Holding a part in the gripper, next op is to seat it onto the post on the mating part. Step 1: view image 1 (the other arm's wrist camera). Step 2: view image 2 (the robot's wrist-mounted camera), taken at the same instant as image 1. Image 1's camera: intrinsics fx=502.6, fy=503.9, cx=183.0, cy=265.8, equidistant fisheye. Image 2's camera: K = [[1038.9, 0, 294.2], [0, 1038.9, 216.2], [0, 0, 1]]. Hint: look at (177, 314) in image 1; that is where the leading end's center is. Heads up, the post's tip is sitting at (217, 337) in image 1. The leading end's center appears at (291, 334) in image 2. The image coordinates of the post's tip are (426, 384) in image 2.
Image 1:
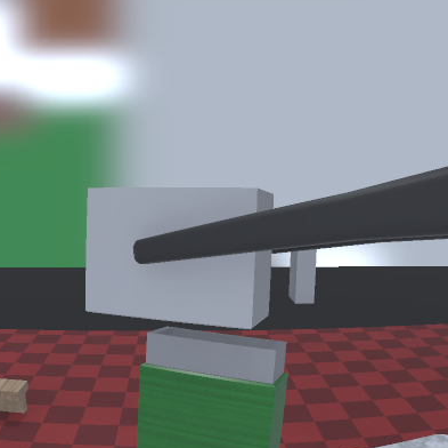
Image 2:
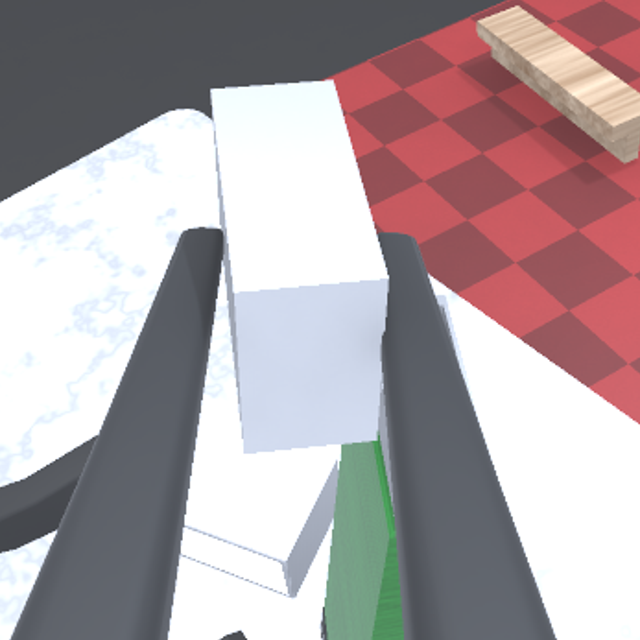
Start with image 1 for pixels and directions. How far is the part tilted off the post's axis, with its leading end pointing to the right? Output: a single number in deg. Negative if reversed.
2
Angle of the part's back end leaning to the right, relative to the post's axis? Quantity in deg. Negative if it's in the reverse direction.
-2
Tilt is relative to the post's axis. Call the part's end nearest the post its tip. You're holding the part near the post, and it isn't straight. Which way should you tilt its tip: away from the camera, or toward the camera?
toward
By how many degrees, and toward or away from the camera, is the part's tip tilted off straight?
2 degrees, away from the camera.
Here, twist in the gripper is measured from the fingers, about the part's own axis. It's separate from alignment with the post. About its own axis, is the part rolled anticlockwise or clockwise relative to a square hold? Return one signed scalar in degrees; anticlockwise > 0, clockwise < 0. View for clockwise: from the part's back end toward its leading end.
8
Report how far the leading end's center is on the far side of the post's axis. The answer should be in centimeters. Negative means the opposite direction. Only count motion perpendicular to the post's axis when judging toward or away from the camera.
-1.65
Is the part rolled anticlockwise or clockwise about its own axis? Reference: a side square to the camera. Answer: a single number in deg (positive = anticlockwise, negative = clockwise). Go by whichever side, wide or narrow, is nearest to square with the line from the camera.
-22
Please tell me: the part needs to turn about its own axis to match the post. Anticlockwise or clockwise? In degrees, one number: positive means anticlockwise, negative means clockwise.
-2
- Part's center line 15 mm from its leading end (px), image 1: (179, 248)
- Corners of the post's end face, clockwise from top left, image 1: (147, 332), (167, 326), (286, 341), (275, 350)
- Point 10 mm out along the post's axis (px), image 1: (219, 299)
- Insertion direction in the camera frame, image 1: [-0.06, 1.00, 0.05]
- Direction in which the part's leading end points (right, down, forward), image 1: [-0.03, 1.00, 0.08]
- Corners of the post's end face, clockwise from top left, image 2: (365, 297), (445, 295), (497, 486), (402, 491)
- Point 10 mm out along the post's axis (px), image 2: (434, 335)
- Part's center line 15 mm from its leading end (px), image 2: (290, 253)
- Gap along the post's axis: 0.77 cm
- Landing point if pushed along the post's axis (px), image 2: (289, 371)
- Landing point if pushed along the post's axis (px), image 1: (175, 348)
